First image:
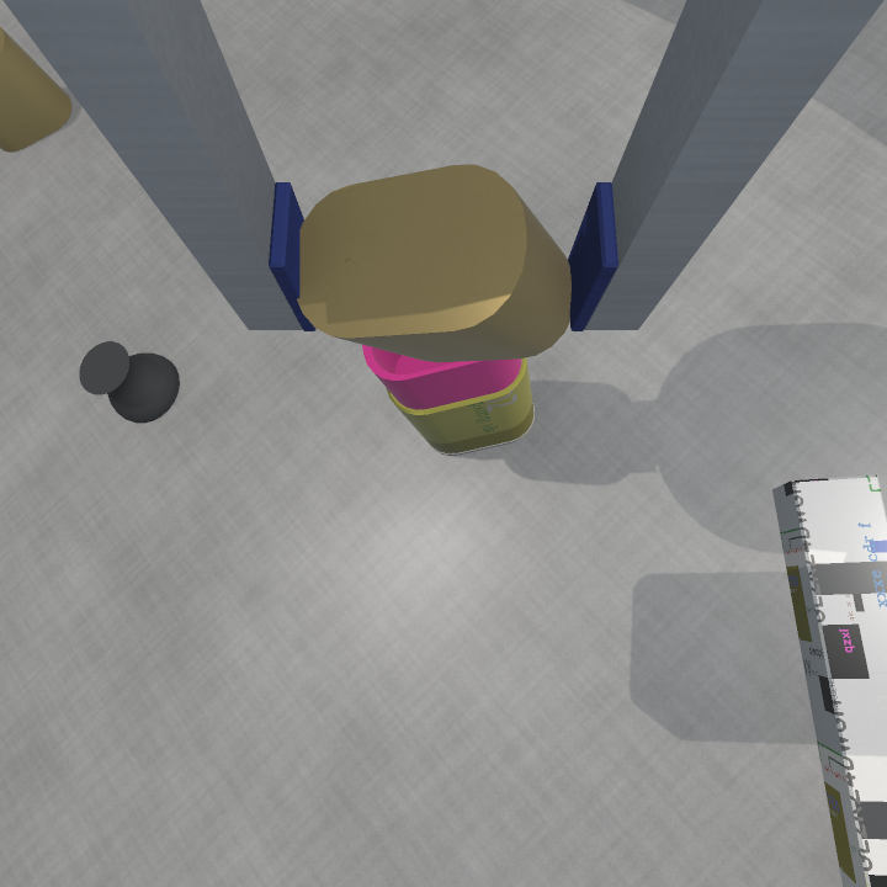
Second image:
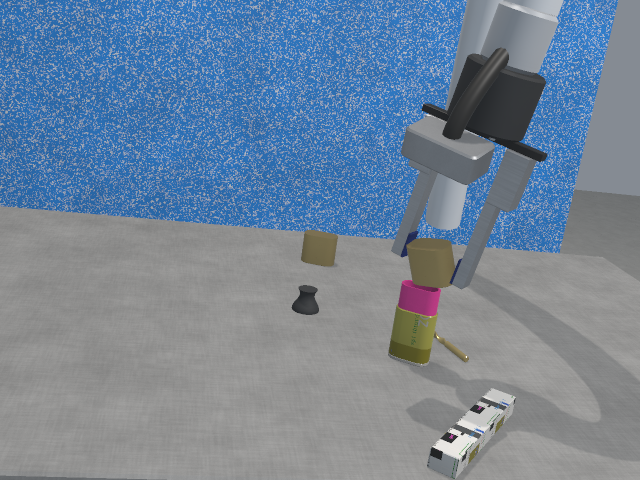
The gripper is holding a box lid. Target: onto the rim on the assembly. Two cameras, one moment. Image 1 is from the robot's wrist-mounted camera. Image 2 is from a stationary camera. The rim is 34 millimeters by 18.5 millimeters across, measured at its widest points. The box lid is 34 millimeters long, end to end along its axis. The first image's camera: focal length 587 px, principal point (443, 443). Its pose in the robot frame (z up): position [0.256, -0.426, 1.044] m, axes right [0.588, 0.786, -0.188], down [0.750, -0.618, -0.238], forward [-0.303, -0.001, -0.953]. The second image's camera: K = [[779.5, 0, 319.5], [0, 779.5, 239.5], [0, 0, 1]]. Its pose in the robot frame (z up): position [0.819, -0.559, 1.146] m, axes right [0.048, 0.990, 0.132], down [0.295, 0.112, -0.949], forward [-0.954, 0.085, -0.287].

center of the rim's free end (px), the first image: (437, 331)
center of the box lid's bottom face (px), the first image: (478, 302)
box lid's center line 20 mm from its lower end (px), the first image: (437, 278)
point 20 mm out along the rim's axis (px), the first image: (415, 285)
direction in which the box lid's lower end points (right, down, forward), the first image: [0.41, -0.01, 0.91]
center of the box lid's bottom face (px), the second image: (434, 280)
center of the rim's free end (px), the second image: (421, 286)
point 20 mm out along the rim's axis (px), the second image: (425, 264)
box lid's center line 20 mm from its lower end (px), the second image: (431, 259)
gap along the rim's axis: 7.8 mm
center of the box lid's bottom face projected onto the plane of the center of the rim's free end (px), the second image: (432, 289)
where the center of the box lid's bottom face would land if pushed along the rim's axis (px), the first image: (483, 319)

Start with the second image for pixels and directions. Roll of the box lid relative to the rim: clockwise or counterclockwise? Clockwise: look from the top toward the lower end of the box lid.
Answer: clockwise

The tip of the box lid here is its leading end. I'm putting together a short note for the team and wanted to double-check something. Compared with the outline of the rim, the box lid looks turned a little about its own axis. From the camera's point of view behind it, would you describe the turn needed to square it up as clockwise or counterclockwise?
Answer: Counterclockwise

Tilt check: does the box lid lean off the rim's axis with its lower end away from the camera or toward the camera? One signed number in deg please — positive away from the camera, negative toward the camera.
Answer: 8

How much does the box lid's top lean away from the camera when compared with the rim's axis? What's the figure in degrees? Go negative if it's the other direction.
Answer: -8

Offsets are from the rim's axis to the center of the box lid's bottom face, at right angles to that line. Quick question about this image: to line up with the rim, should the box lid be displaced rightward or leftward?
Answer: It should be displaced leftward.

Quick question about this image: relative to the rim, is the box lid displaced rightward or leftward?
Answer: It's displaced rightward.

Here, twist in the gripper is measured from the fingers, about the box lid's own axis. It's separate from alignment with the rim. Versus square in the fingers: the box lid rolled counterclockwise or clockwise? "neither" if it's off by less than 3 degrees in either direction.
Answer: neither

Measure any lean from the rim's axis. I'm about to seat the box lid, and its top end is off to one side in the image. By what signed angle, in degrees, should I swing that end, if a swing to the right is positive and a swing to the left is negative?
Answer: 18°

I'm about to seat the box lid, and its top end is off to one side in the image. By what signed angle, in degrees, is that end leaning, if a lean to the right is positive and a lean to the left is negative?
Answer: -18°

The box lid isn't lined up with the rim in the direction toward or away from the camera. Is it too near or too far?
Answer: Too near

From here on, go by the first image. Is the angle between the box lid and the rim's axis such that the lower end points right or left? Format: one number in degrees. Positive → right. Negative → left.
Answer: 17

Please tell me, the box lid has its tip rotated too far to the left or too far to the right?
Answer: Too far to the right.
